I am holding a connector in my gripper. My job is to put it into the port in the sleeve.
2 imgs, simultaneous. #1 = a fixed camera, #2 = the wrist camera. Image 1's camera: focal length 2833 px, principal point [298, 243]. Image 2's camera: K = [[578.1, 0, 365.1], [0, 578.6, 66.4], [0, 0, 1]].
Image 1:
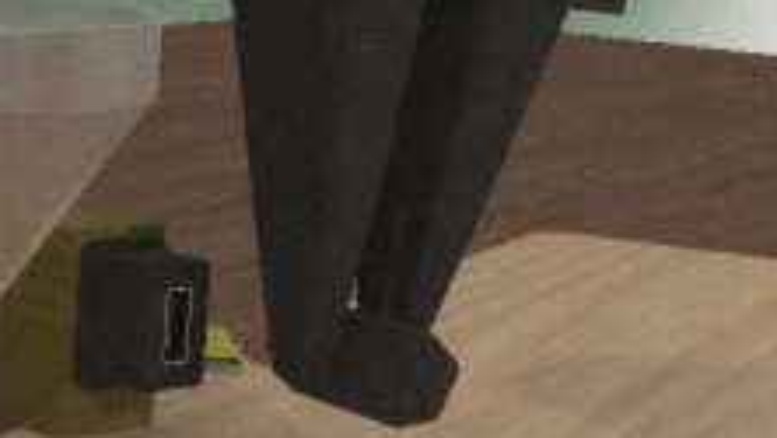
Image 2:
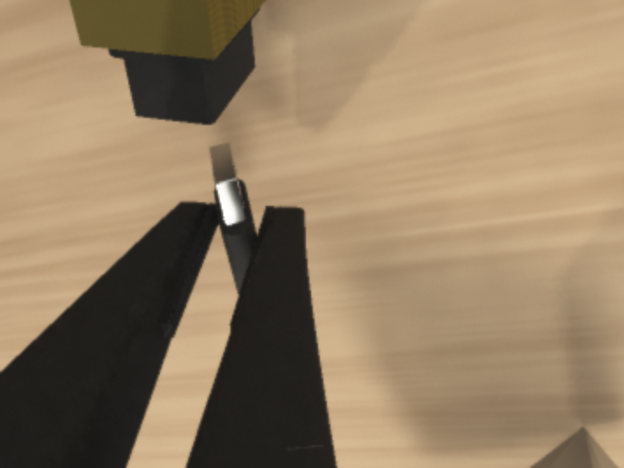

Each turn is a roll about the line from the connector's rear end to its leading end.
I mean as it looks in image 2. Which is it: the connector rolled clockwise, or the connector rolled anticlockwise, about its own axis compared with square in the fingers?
anticlockwise
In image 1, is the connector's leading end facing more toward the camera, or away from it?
away
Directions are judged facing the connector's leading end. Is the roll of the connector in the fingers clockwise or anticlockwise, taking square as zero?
anticlockwise
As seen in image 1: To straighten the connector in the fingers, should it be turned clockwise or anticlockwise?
anticlockwise
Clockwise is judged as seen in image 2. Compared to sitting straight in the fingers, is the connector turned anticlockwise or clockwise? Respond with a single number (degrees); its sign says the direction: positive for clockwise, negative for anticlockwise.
-22
